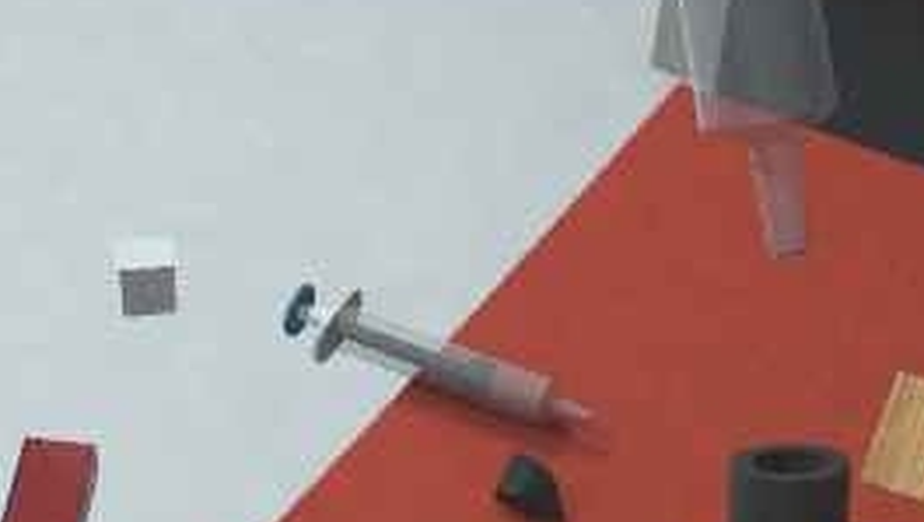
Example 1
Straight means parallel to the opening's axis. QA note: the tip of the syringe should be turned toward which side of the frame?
Left
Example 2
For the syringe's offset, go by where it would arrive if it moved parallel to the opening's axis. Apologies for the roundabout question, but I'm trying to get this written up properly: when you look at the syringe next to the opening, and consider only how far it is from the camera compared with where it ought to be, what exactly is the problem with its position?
It's too far from the camera
